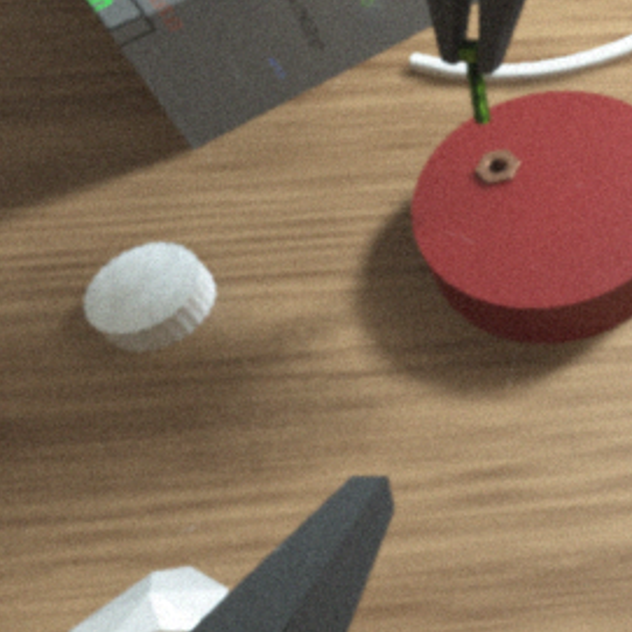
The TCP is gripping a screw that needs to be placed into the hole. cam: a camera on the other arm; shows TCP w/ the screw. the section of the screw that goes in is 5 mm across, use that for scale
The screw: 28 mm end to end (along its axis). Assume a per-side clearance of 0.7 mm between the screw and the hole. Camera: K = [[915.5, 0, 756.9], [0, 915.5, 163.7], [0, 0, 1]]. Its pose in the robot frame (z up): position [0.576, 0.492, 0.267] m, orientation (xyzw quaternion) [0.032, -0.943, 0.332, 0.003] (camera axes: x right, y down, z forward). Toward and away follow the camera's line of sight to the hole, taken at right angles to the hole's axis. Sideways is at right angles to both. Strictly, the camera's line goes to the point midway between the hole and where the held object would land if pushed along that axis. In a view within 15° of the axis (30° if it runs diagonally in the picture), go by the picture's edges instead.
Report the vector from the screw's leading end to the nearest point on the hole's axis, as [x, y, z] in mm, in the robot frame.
[1.1, -2.7, 0.0]
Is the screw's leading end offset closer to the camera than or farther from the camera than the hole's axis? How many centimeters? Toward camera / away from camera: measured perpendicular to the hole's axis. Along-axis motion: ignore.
Closer, 0.30 cm
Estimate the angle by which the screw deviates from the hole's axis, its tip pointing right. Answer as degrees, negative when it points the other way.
-6
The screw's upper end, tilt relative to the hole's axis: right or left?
Right
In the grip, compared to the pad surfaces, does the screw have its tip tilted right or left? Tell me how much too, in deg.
Right, 5 deg
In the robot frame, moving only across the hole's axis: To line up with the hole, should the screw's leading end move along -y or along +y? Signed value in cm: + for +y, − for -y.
-0.27
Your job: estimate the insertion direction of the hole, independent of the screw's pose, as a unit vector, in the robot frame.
[0.00, 0.00, -1.00]
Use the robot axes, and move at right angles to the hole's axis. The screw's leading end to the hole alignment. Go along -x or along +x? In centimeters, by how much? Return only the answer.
+x, 0.11 cm
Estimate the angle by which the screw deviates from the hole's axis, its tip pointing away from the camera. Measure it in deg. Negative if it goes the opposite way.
-9
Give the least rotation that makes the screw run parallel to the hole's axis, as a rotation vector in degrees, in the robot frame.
[-11, 1, 0]
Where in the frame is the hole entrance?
(497, 164)
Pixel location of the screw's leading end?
(482, 120)
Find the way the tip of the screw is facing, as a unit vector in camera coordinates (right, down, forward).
[-0.06, 0.76, 0.64]
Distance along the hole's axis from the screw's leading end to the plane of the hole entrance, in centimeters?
2.58 cm
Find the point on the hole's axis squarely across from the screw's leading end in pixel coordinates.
(481, 113)
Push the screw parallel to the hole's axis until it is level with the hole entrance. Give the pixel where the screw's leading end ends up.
(498, 171)
